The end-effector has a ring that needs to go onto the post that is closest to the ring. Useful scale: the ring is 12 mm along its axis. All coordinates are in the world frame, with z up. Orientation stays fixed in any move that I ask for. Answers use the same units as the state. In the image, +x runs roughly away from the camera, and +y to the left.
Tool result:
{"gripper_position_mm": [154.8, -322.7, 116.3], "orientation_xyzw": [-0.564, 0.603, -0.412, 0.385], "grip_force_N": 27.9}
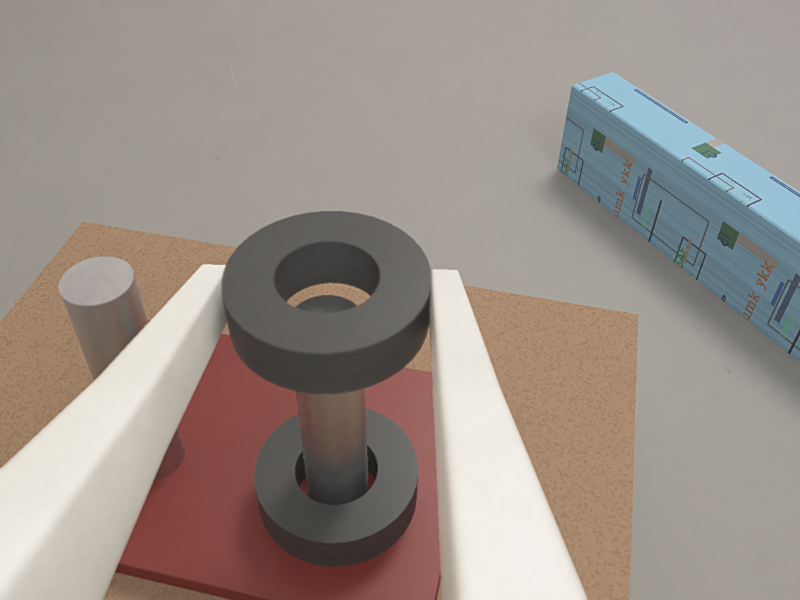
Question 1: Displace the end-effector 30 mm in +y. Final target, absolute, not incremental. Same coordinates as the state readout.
[154.8, -292.7, 116.3]
